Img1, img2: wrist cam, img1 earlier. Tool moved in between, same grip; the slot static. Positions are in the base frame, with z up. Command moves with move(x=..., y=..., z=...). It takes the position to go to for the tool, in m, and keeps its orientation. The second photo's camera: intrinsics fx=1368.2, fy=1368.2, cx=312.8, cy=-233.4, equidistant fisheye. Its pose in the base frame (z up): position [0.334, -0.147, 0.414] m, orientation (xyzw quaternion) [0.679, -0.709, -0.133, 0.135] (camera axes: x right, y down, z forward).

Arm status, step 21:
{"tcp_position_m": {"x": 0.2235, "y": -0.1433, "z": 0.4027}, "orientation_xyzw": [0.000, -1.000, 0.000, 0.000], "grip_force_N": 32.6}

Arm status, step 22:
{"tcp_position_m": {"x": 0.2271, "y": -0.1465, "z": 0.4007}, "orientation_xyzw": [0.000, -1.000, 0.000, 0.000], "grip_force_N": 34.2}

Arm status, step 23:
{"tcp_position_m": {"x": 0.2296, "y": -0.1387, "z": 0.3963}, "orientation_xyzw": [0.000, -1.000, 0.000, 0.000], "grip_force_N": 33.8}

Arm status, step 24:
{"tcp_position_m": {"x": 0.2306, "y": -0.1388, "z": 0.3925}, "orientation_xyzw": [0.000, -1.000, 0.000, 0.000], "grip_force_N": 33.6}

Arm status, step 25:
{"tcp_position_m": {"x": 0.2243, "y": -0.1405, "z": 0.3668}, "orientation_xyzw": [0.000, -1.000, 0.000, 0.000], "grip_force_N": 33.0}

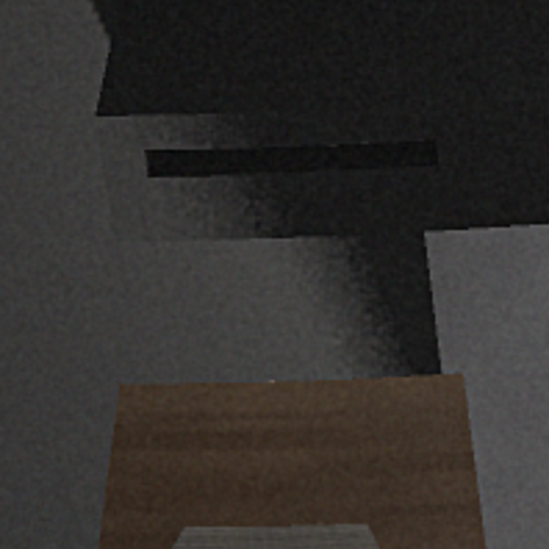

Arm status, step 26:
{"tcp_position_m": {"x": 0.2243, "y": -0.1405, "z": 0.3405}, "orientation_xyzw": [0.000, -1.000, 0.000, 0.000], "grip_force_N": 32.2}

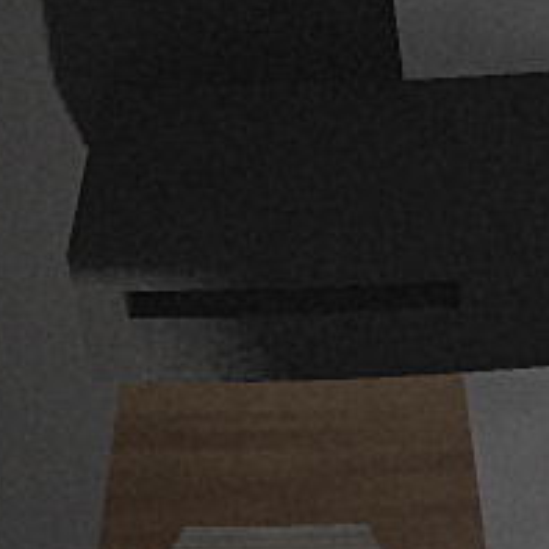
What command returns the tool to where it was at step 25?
move(x=0.2243, y=-0.1405, z=0.3668)
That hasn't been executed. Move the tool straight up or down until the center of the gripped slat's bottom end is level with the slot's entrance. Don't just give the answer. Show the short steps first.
Now at {"x": 0.2243, "y": -0.1405, "z": 0.3405}
Move by {"x": 0.0000, "y": 0.0000, "z": -0.0132}
x: 0.2243 + 0.0000 = 0.2243
y: -0.1405 + 0.0000 = -0.1405
z: 0.3405 - 0.0132 = 0.3273
Final answer: move(x=0.2243, y=-0.1405, z=0.3273)
